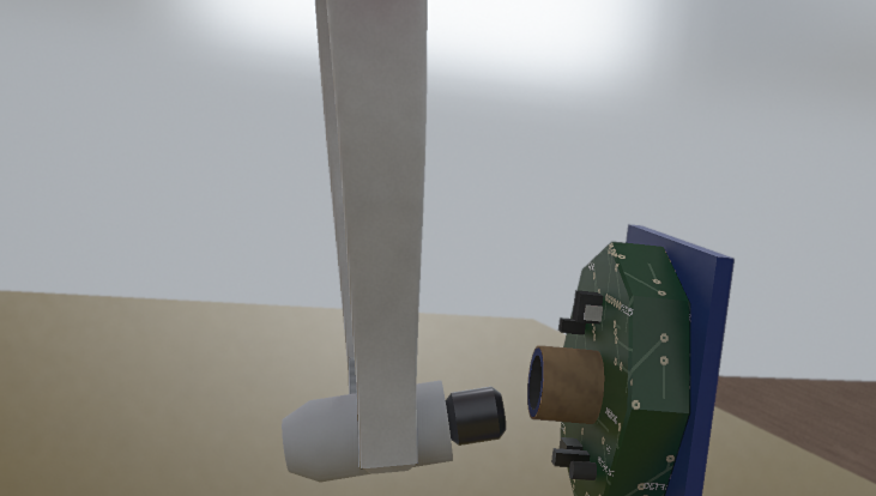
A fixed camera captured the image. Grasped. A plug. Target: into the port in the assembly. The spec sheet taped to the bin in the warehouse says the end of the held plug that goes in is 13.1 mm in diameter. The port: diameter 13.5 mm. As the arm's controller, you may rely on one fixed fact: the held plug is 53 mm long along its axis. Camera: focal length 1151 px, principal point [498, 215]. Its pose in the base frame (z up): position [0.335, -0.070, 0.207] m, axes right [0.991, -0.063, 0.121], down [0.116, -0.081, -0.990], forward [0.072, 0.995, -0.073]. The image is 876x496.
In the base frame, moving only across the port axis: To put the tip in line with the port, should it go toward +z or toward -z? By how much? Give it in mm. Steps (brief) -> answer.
Move toward the bottom of the picture ≈ -7.7 mm, along [0.02, -0.23, -0.97]
Move further from the camera ≈ -1.7 mm, along [-0.10, 0.97, -0.23]
z: -7.7 × -0.97 + -1.7 × -0.23 = 7.9 mm
So: +z, 7.9 mm
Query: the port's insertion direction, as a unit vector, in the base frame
[0.99, 0.10, 0.00]
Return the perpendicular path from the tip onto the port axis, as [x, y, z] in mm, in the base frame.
[0.0, 0.1, 7.9]
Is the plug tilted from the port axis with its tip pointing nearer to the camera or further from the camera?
Nearer
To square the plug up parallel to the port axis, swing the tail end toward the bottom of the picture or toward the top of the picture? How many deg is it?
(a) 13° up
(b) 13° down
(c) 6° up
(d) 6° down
a
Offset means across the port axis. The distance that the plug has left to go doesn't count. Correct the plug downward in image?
No
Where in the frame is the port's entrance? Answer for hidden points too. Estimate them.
[535, 382]
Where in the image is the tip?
[503, 411]
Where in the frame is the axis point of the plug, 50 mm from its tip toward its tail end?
[300, 443]
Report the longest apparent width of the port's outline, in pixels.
55 px
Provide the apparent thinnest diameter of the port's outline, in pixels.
12 px
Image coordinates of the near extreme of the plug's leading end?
[504, 412]
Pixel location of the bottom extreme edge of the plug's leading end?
[506, 429]
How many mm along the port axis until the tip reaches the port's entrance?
7.1 mm
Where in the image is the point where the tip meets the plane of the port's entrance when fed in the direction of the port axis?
[531, 413]
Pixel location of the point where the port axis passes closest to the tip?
[507, 379]
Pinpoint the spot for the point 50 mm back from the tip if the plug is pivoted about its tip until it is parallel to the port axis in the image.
[298, 395]
